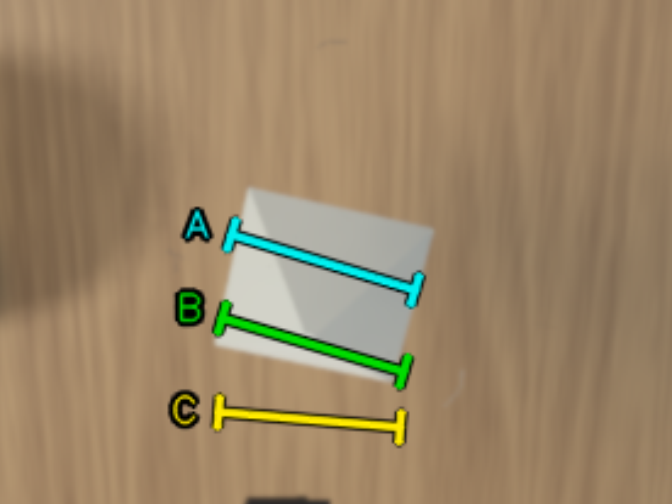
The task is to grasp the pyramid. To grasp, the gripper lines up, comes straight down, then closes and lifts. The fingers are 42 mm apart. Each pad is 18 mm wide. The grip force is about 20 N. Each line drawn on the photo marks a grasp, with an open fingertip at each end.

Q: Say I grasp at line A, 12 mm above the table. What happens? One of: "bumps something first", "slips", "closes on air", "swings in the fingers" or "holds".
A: slips
